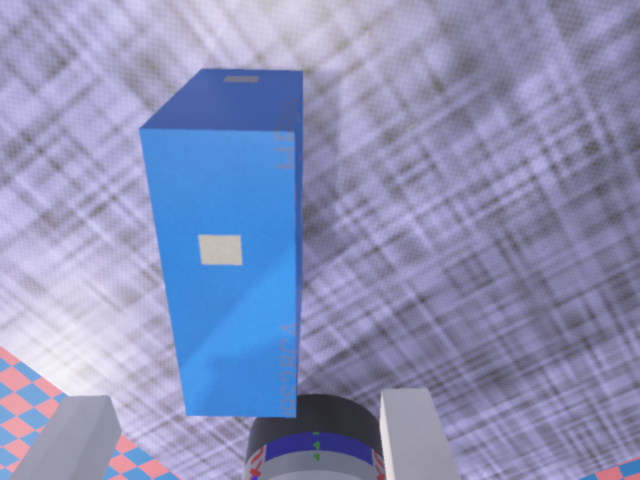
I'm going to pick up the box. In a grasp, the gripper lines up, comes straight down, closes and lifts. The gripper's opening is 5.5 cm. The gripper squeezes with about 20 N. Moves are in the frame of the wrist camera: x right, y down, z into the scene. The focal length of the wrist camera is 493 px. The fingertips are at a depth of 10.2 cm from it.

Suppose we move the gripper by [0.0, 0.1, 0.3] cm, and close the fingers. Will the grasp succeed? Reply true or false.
true
